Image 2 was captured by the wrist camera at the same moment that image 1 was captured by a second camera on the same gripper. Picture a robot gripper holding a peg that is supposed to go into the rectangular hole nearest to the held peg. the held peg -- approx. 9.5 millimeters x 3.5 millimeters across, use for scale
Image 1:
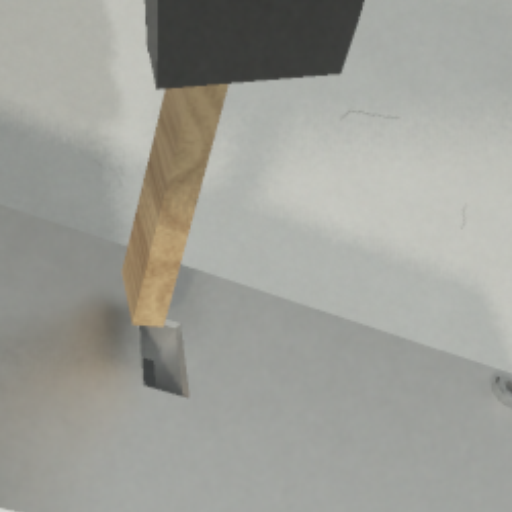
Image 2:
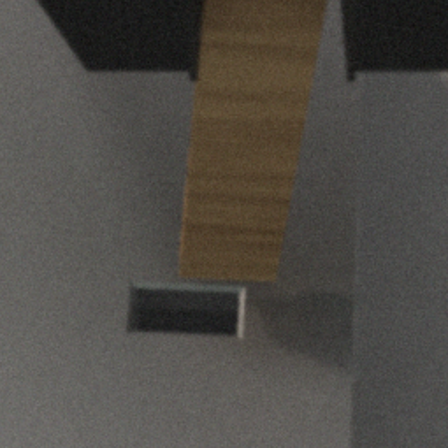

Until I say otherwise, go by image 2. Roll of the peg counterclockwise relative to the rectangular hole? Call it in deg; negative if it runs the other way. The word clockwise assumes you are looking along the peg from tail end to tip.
3
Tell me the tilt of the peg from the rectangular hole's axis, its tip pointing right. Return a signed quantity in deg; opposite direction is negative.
-8
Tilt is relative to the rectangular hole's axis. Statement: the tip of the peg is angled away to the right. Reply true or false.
false
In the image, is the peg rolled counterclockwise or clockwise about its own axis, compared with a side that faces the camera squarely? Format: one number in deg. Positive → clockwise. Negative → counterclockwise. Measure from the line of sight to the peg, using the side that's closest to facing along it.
-6
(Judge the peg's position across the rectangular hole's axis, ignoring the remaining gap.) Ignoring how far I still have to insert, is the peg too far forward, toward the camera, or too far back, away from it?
It's too far back.
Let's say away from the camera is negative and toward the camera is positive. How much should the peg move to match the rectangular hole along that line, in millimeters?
+2.9 mm
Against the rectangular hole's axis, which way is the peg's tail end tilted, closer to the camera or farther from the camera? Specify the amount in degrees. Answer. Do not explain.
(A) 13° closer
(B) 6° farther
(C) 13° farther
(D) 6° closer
C
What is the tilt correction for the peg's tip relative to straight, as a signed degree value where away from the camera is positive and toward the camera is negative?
+13°
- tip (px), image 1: [141, 301]
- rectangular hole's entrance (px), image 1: [162, 353]
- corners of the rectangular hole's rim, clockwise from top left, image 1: [140, 314], [177, 325], [185, 394], [146, 382]
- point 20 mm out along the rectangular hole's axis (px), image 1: [250, 221]
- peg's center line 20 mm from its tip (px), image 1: [181, 144]
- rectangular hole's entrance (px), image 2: [186, 309]
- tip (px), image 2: [227, 267]
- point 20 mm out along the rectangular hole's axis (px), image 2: [173, 229]
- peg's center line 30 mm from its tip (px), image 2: [256, 55]
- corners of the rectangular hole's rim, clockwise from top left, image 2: [135, 286], [240, 290], [237, 333], [131, 329]
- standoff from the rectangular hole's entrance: 2.8 mm
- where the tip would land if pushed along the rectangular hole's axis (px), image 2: [228, 277]
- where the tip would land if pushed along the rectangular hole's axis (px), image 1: [130, 318]
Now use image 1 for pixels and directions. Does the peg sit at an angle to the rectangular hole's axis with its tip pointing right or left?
right
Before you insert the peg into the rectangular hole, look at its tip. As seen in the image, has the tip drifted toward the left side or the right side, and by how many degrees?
The right side, 15 degrees
